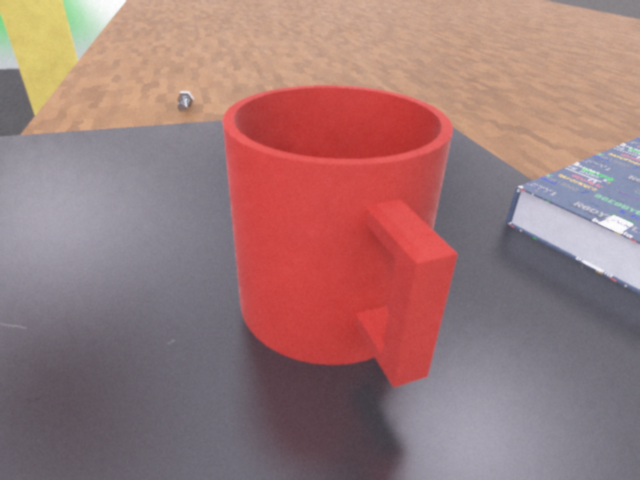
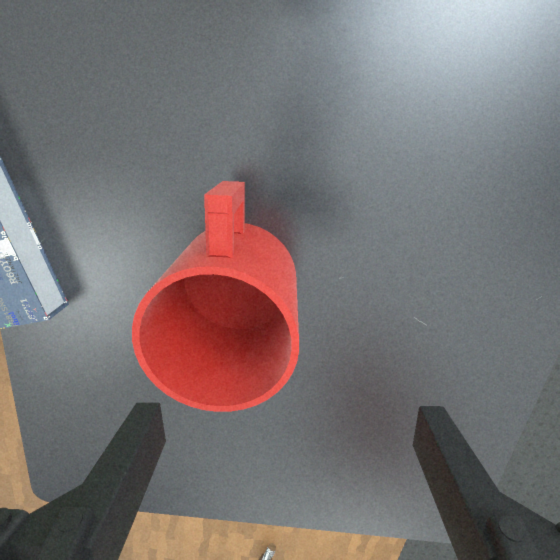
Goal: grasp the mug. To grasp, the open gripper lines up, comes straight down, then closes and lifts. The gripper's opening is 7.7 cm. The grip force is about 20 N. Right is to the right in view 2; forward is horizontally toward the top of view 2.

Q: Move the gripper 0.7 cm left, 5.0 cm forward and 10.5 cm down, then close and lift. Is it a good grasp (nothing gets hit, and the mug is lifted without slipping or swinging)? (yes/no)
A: yes

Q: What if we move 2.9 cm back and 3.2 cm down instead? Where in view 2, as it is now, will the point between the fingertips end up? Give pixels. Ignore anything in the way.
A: (288, 422)
